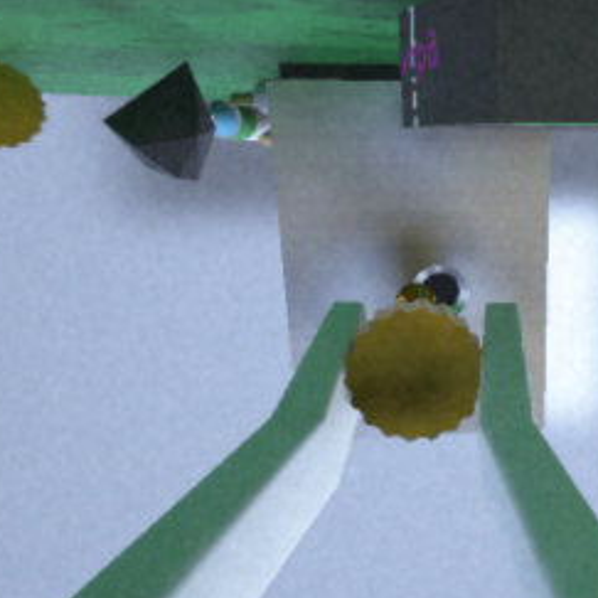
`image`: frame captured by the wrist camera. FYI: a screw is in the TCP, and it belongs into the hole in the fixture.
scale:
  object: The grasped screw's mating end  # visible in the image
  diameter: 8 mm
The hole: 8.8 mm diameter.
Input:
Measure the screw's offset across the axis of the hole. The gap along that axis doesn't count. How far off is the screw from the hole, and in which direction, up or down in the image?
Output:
1 mm up
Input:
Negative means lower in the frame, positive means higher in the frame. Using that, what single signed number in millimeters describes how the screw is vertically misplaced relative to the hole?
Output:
+1 mm
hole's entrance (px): (440, 293)
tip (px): (415, 300)
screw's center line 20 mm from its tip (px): (415, 327)
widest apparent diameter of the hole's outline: 41 px
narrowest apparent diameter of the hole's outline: 39 px
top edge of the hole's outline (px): (439, 273)
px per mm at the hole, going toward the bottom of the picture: 4.5
